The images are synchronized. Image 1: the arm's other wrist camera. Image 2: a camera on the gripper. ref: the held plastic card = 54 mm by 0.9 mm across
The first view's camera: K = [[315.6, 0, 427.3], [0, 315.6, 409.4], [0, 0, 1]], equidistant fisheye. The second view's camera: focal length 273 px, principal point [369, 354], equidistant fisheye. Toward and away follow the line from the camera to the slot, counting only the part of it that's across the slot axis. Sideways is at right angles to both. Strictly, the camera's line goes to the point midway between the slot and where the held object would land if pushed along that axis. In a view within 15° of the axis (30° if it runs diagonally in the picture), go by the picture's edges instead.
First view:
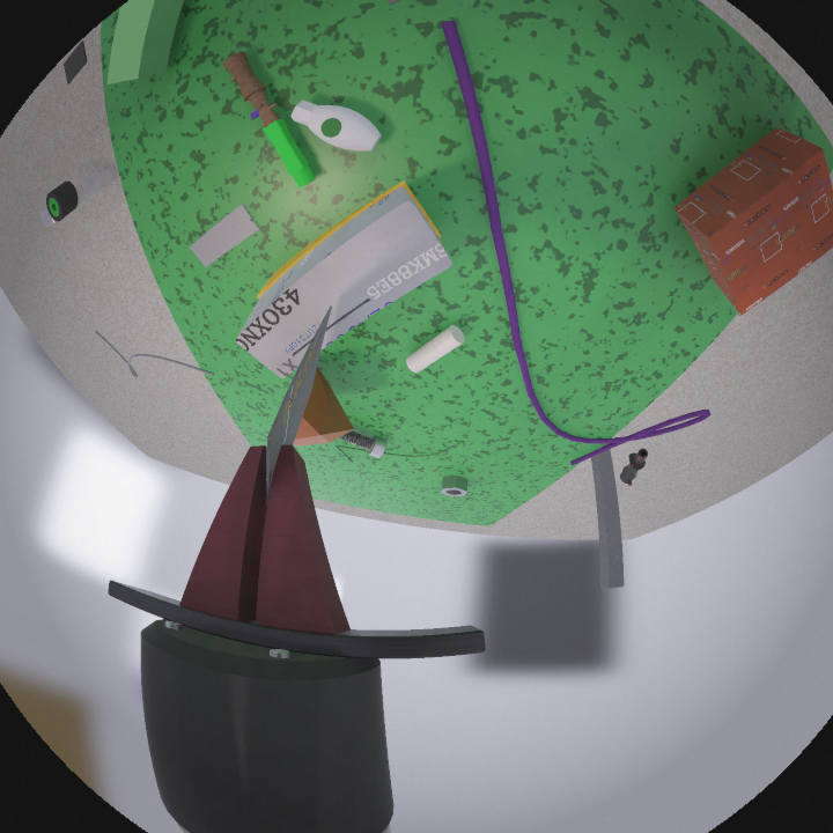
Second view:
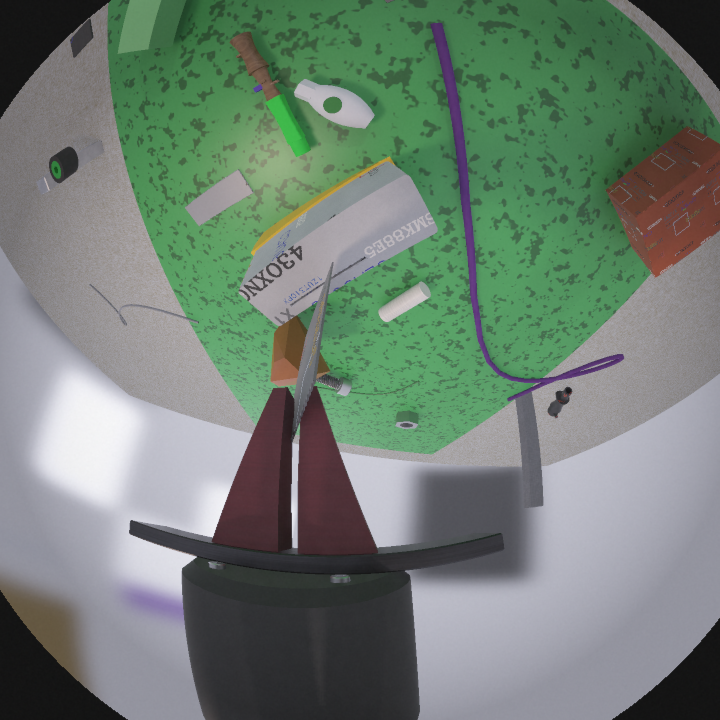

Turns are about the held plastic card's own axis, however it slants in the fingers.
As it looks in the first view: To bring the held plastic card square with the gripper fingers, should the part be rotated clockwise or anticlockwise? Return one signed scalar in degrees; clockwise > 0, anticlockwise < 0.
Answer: -24

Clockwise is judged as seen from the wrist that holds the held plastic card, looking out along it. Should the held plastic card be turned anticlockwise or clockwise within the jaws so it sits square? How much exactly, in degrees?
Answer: Anticlockwise, 24°
